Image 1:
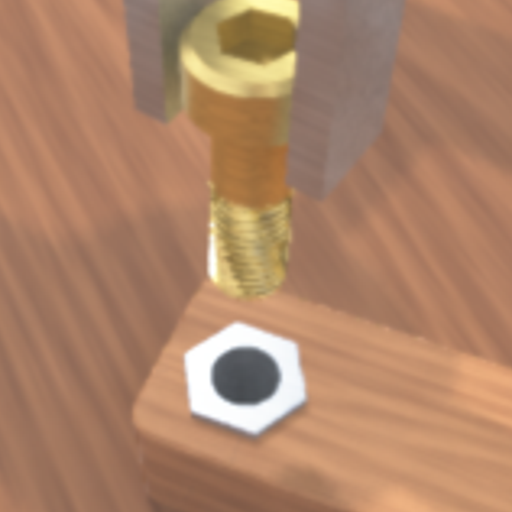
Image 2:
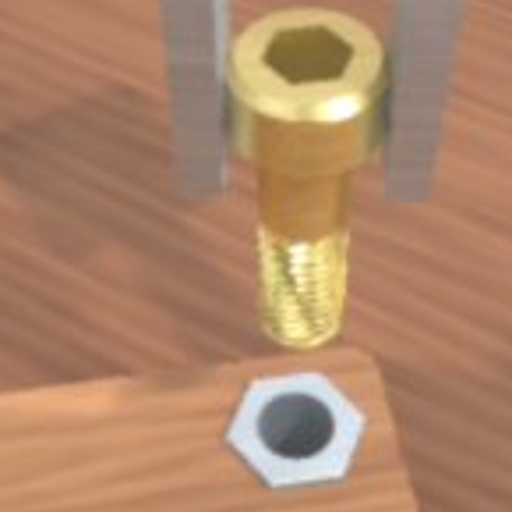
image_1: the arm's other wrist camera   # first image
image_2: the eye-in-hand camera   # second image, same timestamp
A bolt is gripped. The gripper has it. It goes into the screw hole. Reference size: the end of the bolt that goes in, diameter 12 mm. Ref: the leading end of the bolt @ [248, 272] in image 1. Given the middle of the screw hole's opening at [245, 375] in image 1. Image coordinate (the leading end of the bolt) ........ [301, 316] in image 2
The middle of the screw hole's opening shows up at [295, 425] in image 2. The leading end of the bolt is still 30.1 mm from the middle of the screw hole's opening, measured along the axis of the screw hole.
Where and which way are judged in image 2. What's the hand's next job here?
It's lined up and straight, so slide it straight in.
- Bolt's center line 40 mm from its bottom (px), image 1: [256, 73]
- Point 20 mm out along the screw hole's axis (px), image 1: [247, 312]
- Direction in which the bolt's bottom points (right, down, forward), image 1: [0.00, 0.57, 0.82]
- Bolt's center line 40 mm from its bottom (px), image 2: [306, 96]
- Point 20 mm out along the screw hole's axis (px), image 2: [298, 355]
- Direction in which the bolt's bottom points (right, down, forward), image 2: [0.01, 0.58, 0.82]
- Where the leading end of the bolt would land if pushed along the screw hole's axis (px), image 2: [296, 427]
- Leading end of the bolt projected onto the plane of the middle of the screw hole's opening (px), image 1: [245, 373]
